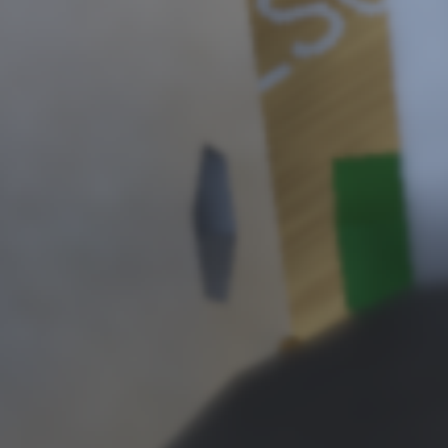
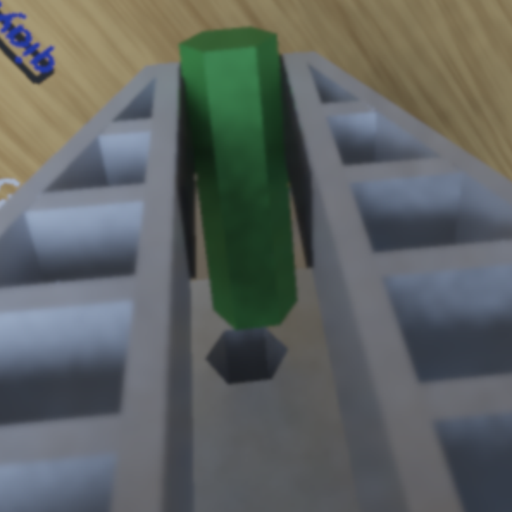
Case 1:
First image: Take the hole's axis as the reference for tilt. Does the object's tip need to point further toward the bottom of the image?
No
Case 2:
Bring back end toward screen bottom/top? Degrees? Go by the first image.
Toward screen bottom, 3.5°
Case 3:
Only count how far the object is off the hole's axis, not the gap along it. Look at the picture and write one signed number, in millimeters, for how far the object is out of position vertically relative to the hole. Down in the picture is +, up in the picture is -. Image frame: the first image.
+1.6 mm
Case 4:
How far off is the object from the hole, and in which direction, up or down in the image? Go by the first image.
1.6 mm down
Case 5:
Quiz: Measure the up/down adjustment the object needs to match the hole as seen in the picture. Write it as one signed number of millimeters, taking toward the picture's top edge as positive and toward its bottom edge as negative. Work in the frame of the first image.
+1.6 mm
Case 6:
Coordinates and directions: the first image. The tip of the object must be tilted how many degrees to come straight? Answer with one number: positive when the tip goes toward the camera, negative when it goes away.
-6.3°
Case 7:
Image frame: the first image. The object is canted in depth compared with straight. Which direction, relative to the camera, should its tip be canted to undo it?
Away from the camera
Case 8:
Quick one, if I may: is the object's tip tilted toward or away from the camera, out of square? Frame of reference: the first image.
Toward
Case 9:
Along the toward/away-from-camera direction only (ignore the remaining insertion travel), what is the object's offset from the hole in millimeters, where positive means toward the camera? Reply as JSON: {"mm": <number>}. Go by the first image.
{"mm": -1.7}
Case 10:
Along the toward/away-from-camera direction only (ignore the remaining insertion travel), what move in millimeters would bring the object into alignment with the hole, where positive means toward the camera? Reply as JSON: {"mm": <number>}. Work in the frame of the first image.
{"mm": 1.7}
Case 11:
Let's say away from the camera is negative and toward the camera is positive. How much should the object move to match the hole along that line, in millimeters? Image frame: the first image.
+1.7 mm
